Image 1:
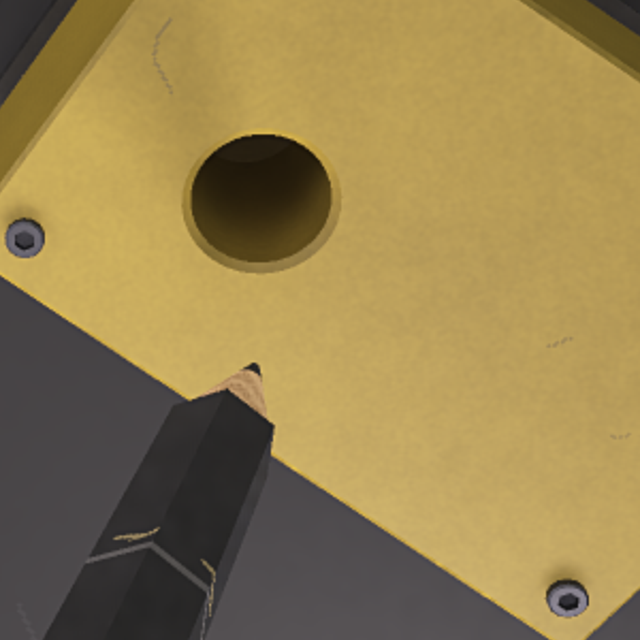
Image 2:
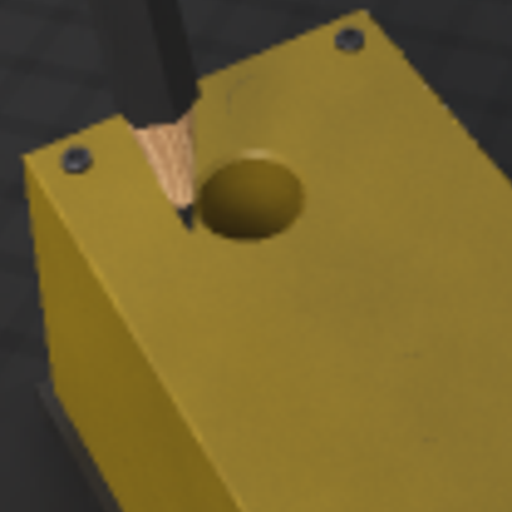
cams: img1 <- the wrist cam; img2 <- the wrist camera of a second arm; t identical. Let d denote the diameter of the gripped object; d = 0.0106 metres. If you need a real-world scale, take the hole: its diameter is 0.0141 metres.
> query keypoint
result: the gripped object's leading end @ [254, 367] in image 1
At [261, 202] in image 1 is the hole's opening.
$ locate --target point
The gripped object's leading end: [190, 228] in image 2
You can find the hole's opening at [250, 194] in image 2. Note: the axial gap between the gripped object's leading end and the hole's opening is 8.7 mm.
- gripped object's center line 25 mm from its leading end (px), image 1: [208, 465]
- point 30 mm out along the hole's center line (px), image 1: [278, 318]
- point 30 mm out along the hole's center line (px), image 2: [241, 27]
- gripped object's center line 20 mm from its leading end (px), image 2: [157, 99]
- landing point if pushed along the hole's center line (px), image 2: [194, 275]
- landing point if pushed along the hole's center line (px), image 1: [250, 332]

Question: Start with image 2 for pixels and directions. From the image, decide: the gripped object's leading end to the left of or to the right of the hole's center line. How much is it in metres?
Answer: 0.0079 m left

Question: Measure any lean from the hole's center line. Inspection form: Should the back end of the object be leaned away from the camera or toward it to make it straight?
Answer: The back end should be leaned 9° toward the camera.

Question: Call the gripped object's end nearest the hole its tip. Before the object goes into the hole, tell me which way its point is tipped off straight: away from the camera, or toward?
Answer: Toward

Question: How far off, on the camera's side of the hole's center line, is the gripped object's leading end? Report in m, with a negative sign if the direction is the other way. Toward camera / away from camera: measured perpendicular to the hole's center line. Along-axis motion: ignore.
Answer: 0.0124

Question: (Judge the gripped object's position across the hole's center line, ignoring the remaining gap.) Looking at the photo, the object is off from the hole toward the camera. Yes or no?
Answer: Yes

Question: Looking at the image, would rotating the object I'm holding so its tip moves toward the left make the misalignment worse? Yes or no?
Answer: No

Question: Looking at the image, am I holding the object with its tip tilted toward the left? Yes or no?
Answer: No
